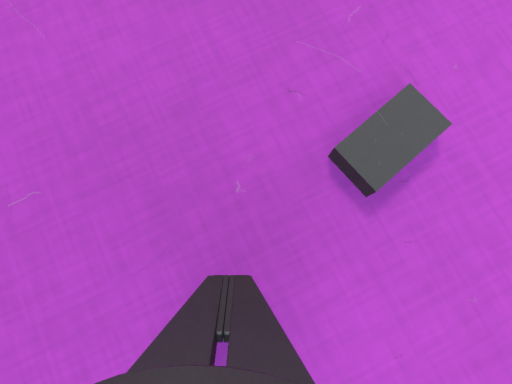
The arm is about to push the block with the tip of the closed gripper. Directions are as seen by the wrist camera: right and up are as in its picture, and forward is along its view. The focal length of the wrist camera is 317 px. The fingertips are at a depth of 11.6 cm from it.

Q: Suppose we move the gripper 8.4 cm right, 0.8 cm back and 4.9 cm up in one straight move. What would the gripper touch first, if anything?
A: Nothing

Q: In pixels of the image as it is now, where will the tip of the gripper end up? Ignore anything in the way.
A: (474, 142)

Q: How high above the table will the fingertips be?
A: 2.1 cm
